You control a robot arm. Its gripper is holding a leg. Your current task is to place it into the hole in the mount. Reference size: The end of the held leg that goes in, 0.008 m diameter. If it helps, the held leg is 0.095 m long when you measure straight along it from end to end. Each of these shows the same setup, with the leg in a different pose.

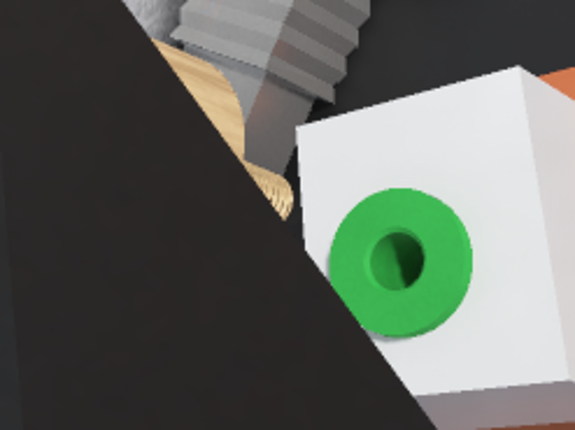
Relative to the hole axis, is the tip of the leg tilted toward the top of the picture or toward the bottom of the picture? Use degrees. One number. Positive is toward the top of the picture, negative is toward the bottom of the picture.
0
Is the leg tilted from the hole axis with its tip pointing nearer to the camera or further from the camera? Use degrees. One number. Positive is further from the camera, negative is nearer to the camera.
0
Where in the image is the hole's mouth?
x=393, y=260
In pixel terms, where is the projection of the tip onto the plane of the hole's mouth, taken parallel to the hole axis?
x=383, y=249

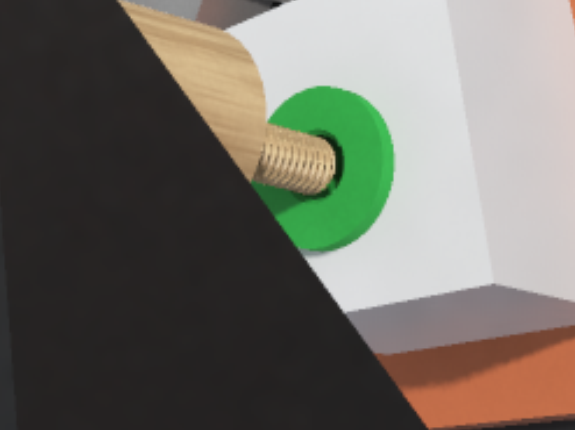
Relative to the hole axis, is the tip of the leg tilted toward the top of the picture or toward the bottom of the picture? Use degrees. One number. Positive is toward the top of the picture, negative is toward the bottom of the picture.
0
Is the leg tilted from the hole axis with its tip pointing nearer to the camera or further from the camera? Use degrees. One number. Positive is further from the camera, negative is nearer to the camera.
0
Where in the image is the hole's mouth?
x=313, y=166
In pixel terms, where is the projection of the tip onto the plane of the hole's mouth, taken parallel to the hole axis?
x=313, y=166

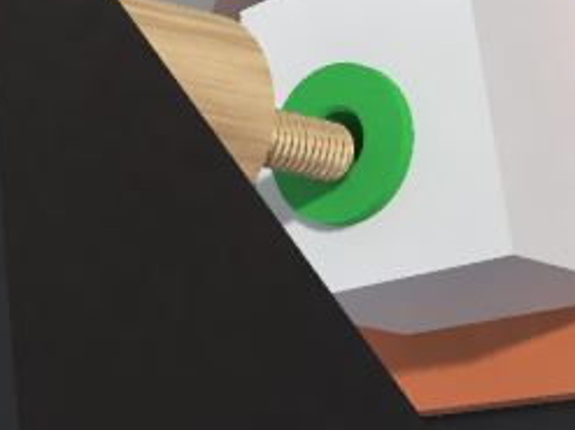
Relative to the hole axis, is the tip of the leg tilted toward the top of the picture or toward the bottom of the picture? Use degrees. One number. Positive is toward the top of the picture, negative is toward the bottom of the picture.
3
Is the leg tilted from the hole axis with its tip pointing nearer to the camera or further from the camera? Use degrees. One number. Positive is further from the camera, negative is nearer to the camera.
-1
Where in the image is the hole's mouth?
x=333, y=141
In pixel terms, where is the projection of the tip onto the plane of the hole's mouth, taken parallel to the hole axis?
x=342, y=155

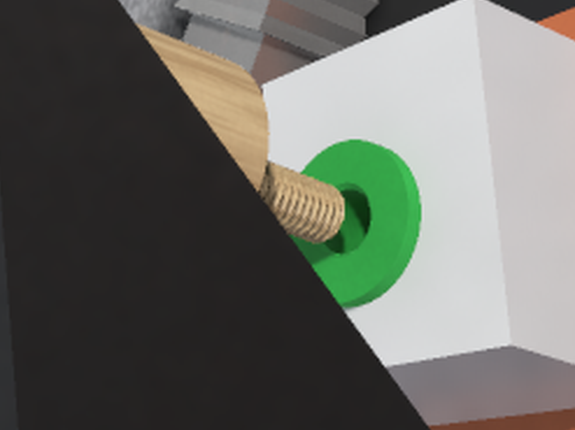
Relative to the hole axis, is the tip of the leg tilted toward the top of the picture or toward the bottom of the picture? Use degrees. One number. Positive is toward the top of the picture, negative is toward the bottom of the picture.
-2
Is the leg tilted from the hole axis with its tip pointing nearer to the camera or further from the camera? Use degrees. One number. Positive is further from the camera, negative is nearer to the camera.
2
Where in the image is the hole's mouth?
x=341, y=220
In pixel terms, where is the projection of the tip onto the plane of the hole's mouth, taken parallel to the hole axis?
x=341, y=220

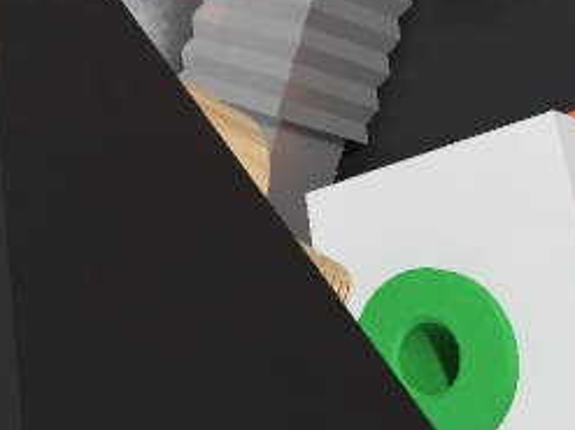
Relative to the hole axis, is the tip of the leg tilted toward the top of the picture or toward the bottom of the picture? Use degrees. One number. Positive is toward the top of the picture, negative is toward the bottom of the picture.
-15
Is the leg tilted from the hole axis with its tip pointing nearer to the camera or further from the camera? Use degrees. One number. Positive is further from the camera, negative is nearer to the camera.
-8
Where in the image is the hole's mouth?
x=425, y=357
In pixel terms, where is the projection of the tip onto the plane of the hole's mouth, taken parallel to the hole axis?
x=377, y=303

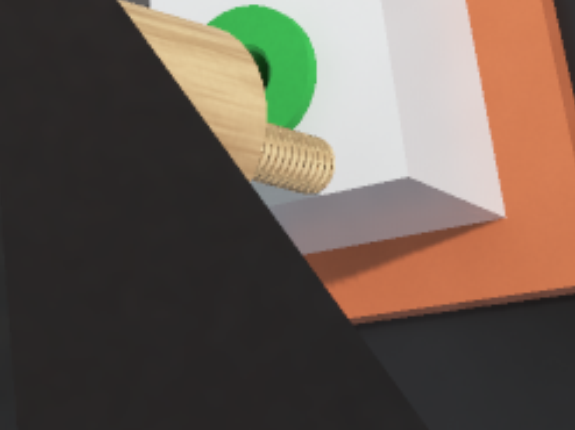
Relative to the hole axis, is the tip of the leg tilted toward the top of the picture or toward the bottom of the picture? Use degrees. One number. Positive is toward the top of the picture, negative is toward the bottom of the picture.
5
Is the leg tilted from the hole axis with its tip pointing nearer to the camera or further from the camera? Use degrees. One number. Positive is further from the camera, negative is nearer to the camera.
-9
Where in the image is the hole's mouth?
x=240, y=76
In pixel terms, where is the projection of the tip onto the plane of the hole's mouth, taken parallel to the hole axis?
x=326, y=171
